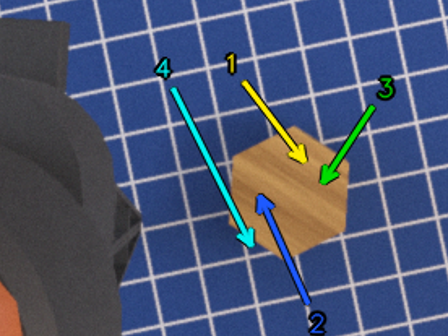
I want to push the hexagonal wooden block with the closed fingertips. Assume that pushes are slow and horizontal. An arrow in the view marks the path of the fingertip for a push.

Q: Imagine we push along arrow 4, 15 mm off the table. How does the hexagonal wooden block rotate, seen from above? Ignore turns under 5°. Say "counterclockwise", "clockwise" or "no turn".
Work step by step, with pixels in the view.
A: The push goes from (173, 89) to (250, 244).
In the view, it goes mostly down.
The center of mass is at (290, 189).
The push's line passes left of the center of mass.
Pushing down, left of the center of mass, turns it counterclockwise.
Answer: counterclockwise
